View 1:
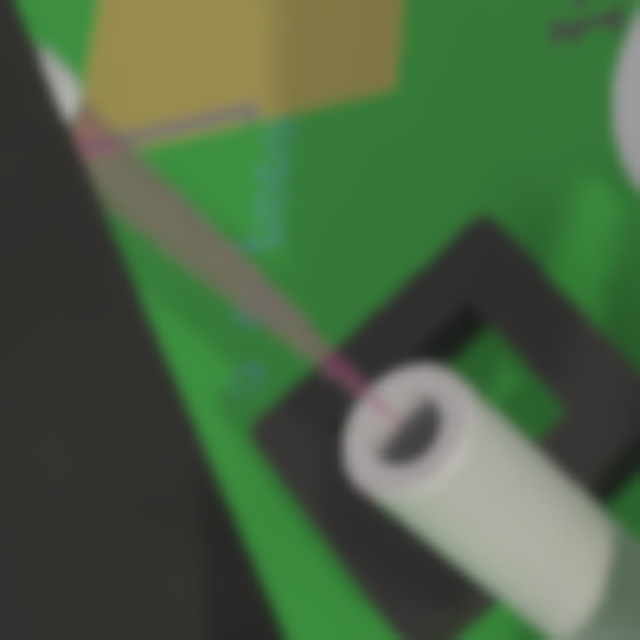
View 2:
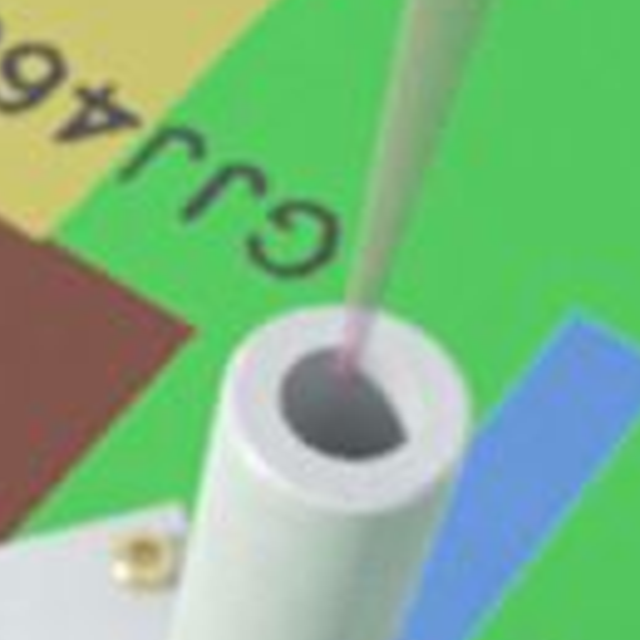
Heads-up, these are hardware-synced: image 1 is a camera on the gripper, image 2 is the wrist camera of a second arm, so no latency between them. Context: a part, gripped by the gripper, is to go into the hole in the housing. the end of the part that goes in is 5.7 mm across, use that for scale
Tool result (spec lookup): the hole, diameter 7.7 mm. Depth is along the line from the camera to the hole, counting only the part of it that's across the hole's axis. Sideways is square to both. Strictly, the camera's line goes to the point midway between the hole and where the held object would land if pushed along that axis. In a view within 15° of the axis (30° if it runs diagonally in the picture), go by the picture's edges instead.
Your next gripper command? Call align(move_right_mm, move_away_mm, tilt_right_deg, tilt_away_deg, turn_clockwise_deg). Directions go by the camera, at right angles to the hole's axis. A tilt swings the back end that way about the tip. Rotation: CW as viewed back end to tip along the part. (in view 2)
align(0.7, 0.5, 0, 0, 0)

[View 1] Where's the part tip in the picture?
(394,416)

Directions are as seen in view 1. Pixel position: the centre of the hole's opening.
(406,429)

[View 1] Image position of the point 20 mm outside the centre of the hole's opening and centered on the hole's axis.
(296,334)

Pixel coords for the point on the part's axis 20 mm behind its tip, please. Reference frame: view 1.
(281,320)

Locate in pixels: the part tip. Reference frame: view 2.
(345,368)

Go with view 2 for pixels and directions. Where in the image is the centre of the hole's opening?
(349,402)

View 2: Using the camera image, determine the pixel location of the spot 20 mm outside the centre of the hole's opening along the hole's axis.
(421,153)

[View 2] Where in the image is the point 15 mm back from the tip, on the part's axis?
(399,178)

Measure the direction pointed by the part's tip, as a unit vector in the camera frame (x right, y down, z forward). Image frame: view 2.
[-0.03, 0.50, 0.86]

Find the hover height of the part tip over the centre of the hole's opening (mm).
3

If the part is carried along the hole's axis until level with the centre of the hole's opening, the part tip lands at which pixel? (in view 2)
(335,406)

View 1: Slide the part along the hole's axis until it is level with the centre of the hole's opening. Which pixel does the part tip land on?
(412,432)
